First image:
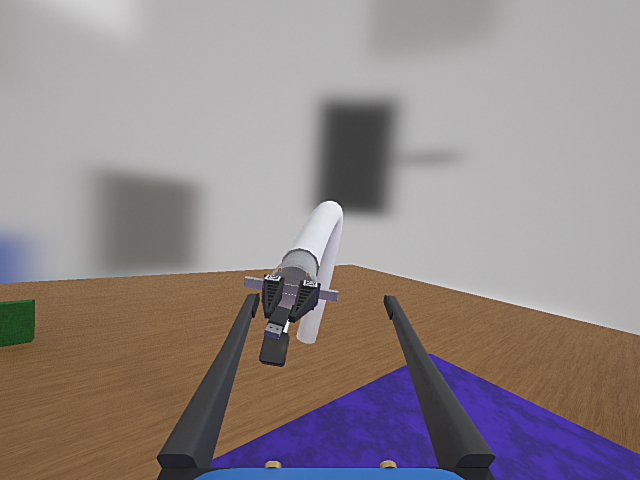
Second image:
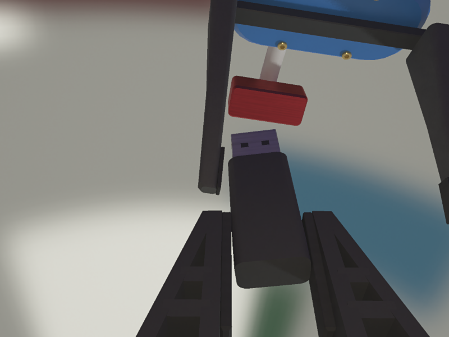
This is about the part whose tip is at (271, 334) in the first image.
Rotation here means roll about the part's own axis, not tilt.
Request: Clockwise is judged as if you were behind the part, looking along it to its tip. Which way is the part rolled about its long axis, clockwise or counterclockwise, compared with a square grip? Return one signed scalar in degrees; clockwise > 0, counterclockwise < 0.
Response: -6.7
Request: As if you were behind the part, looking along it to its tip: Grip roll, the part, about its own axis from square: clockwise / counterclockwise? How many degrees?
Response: 6.7 degrees counterclockwise
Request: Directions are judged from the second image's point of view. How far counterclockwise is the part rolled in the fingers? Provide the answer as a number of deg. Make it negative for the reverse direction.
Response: 6.7
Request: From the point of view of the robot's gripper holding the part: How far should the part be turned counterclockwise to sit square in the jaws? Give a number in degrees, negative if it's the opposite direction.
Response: -6.7
